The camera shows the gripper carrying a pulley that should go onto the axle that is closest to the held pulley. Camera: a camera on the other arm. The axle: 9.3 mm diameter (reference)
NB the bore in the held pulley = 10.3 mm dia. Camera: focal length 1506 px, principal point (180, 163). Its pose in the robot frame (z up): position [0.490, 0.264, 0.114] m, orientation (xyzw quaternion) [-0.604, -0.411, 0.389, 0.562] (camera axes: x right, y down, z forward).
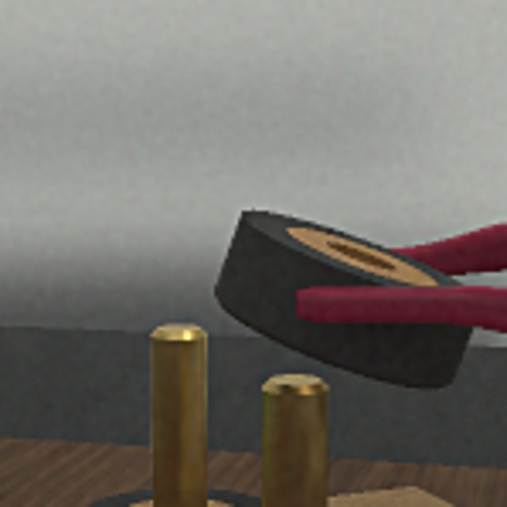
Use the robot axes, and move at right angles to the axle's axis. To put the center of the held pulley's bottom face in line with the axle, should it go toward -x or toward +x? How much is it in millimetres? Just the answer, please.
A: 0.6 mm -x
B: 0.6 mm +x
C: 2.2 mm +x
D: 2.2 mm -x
D

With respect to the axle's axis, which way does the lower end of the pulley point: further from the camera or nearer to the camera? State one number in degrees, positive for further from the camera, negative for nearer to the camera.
2

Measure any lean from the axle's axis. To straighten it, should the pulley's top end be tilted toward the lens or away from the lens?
Away from the lens, 2 degrees.

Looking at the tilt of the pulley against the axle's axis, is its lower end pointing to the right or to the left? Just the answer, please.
Left

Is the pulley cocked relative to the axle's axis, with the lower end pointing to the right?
No

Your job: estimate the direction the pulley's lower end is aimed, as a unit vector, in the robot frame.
[-0.18, -0.29, -0.94]

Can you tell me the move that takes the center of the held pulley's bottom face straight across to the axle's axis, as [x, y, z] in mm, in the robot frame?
[-2.2, -4.6, 0.0]

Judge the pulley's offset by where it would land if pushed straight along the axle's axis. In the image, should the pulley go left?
Yes

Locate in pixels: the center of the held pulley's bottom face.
(331, 338)

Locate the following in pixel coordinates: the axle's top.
(294, 379)

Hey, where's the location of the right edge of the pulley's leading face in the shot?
(451, 381)

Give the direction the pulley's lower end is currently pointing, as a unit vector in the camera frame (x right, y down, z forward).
[-0.33, 0.94, 0.12]

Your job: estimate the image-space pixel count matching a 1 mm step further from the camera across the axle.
1.5

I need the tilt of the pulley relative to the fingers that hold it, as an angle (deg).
70 deg

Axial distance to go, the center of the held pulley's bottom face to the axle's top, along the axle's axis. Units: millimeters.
5.9 mm

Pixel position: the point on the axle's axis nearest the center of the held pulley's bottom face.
(294, 338)

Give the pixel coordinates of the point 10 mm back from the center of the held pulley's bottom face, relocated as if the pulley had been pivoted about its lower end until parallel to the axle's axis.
(331, 266)

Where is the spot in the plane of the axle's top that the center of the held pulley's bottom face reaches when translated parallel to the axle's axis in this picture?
(331, 380)
